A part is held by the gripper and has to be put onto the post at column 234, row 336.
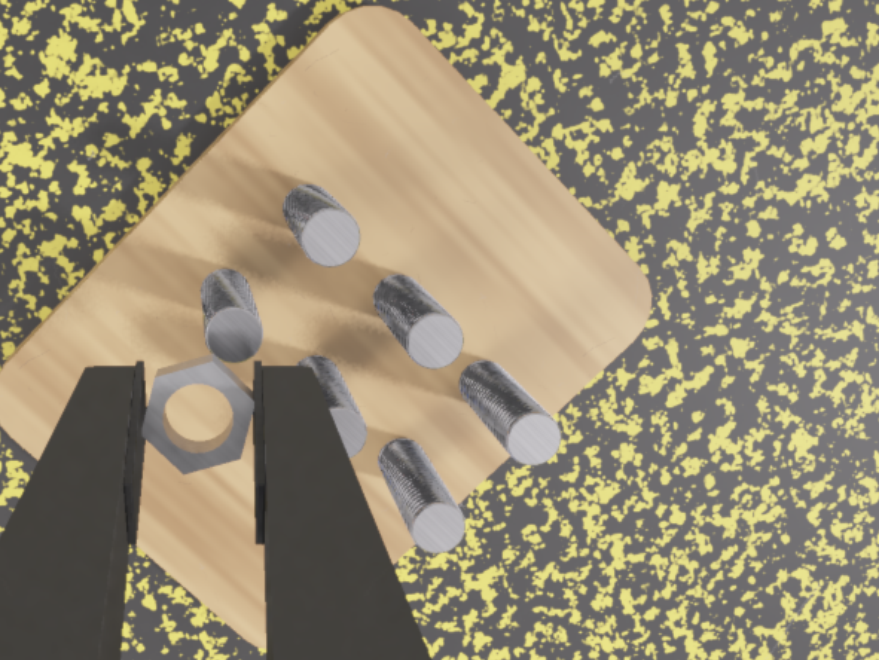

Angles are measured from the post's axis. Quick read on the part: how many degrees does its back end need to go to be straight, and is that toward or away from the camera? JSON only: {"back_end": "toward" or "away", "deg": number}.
{"back_end": "away", "deg": 6}
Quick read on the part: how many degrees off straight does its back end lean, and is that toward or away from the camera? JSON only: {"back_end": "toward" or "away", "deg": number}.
{"back_end": "toward", "deg": 6}
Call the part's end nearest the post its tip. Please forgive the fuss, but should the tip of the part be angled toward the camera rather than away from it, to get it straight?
Yes
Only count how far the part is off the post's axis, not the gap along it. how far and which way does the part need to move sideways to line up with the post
5.8 mm right
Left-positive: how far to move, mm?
-5.8 mm
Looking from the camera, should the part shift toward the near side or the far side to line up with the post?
Near side
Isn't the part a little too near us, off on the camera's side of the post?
No
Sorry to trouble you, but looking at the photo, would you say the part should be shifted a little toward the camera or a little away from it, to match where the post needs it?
toward
